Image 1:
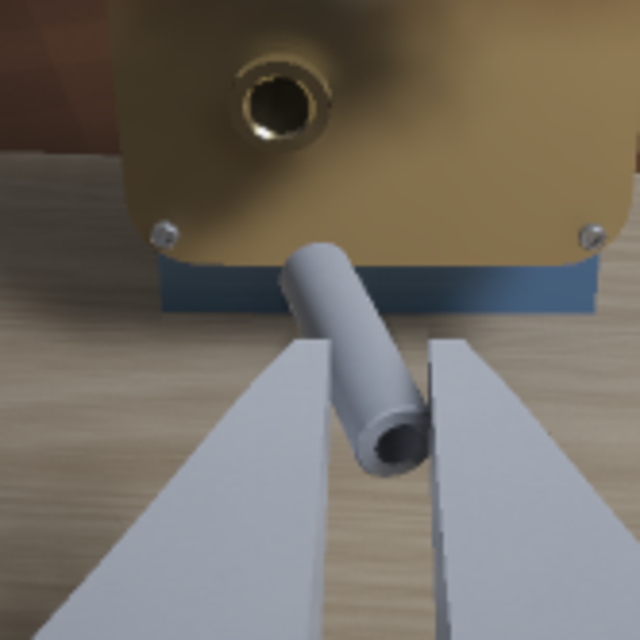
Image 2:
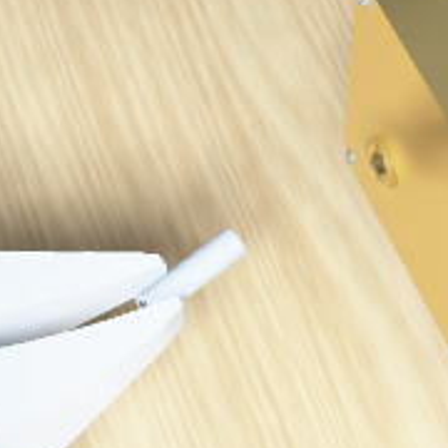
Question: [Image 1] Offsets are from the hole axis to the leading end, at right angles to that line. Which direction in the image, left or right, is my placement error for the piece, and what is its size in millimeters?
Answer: Right, 7.0 mm
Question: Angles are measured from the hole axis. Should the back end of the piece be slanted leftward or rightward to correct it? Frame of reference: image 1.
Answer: It should be slanted leftward.
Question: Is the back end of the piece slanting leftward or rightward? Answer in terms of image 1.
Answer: It slants rightward.
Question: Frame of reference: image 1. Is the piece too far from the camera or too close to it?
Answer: Too close to the camera, by 1.5 mm.
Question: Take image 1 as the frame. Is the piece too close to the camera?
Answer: Yes.
